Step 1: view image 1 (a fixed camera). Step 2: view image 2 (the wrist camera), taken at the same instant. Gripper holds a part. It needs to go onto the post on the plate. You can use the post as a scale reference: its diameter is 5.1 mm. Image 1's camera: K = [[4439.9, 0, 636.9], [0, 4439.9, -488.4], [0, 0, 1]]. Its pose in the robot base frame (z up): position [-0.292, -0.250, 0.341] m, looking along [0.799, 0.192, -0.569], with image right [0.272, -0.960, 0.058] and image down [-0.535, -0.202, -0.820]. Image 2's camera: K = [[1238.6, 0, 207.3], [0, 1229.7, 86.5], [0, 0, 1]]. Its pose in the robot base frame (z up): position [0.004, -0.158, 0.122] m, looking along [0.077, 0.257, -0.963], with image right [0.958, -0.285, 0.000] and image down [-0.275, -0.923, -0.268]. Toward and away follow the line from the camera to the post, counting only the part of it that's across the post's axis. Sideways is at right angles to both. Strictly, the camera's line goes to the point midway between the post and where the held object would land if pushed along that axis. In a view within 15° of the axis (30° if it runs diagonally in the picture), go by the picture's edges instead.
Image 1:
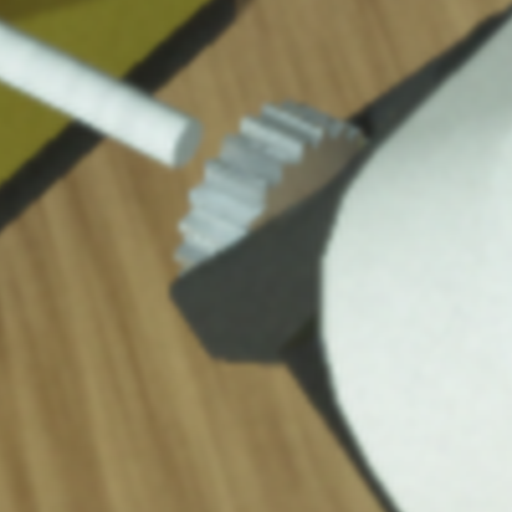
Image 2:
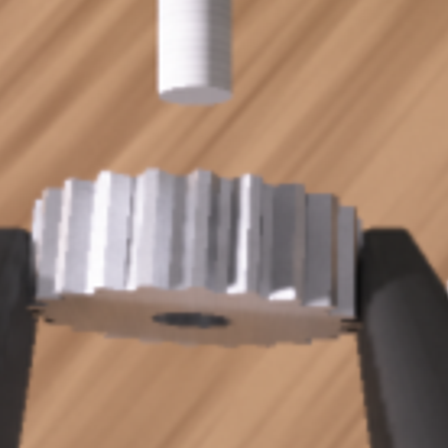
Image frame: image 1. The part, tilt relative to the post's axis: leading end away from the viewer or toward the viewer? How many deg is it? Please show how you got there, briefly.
If it were straight, the part would be seen about 65° from end-on
It's seen about 59° from end-on
Its tail end leans 65 - 59 = 6° toward the viewer, so its leading end points away from the viewer
So: away, 6°

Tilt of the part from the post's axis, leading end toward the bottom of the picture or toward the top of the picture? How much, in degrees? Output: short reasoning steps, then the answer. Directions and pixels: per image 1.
Leading end at (250, 208)
10 mm back along its center line: (330, 246)
If it were straight, that would be at (334, 250)
The difference has a component of 2.2 px toward the top of the picture
At about 10.53 px/mm, that's 2.2 / 10.53 = 0.2 mm
Its tail end leans asin(0.2 / 10) = 1° that way, so its leading end points toward the bottom of the picture
So: down, 1°

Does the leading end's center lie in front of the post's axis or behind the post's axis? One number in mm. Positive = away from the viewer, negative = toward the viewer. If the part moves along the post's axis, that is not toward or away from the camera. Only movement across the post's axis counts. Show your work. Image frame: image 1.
Image 1: leading end at (250, 208), post at (187, 143)
Image 2: leading end at (198, 216), post at (195, 95)
Let g be the gap along the axis, d the offset away from image 1's camera, and s the offset downward in image 1
s ≈ 2.8 mm
In image 1 it looks 8.4 mm out along the axis: 0.9 g + 0.44 d = 8.4
In image 2 it looks 0.2 mm across the axis (right is positive): 0.66 d - 0.76 s = 0.2
Solving: g = 7.6 mm, d = 3.5 mm
So: 3.5
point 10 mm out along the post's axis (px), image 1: (269, 185)
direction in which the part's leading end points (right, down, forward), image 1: [-0.82, -0.29, 0.50]
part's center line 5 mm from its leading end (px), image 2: (194, 287)
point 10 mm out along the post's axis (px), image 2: (195, 241)
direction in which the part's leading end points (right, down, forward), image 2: [0.05, -0.93, 0.35]
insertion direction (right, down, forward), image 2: [0.00, -0.96, 0.27]
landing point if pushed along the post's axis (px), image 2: (198, 112)
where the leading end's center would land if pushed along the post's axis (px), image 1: (188, 176)
